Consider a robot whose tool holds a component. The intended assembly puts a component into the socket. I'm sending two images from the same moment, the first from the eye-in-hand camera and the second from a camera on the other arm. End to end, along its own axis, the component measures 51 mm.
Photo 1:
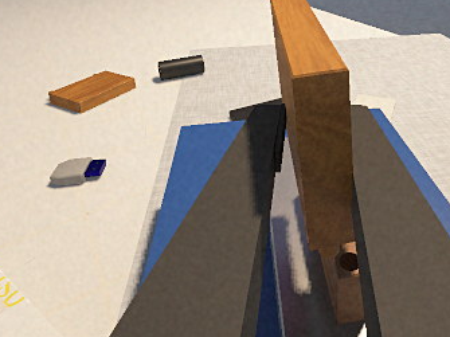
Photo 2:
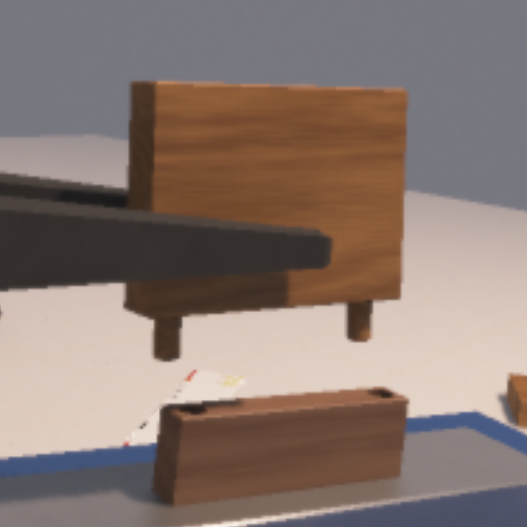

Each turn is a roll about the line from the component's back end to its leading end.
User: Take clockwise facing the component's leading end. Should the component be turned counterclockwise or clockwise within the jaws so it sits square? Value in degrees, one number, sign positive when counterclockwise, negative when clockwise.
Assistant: 9.6
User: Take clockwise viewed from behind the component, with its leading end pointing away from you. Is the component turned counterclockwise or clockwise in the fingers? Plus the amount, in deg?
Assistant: Counterclockwise, 9.6 degrees
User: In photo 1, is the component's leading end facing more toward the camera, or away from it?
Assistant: Away
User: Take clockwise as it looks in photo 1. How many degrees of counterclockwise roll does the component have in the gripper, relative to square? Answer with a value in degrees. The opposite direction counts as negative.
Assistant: 9.6
